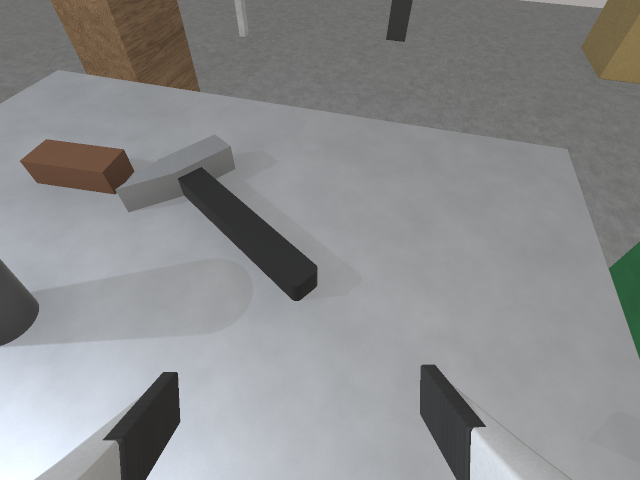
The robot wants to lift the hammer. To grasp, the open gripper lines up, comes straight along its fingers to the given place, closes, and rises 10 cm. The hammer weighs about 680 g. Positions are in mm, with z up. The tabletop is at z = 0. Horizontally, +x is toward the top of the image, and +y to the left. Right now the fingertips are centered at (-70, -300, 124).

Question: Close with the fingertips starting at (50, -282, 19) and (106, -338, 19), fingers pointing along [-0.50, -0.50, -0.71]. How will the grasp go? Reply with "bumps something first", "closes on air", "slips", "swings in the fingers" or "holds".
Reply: bumps something first
